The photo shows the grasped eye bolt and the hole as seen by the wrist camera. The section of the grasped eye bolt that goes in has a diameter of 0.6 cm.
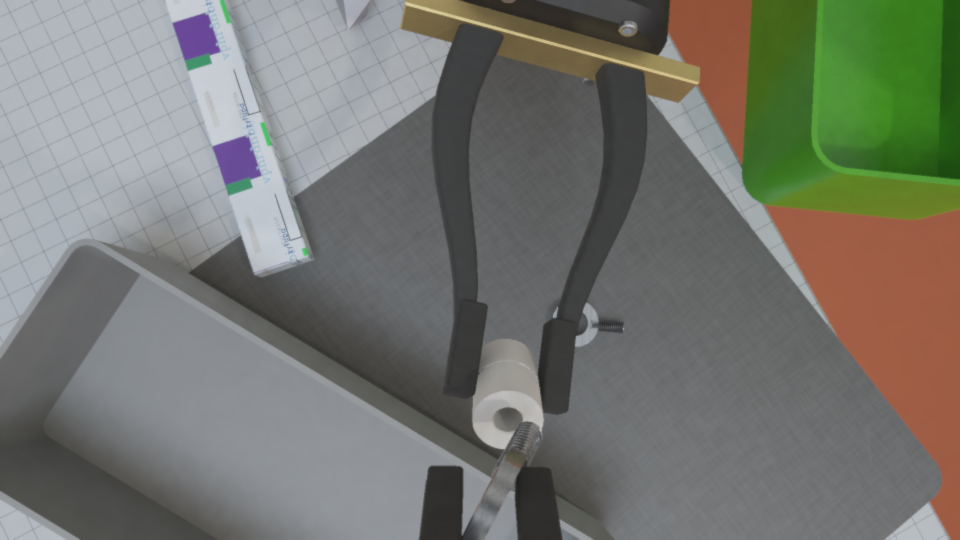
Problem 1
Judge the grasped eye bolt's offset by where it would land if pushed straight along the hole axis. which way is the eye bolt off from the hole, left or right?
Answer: right
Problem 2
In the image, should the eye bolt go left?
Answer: Yes
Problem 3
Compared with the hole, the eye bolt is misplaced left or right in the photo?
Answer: Right
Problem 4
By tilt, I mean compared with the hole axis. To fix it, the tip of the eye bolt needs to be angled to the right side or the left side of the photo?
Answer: It needs to be angled to the left side.
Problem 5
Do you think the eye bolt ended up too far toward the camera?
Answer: Yes
